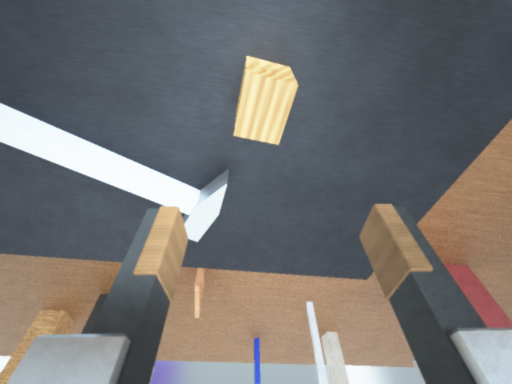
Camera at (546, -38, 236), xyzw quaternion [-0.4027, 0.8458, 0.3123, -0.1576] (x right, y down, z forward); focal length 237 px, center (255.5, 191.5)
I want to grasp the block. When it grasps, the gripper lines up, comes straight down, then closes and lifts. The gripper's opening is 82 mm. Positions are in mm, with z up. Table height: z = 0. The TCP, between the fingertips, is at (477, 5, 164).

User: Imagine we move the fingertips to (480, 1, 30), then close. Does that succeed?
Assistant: Yes
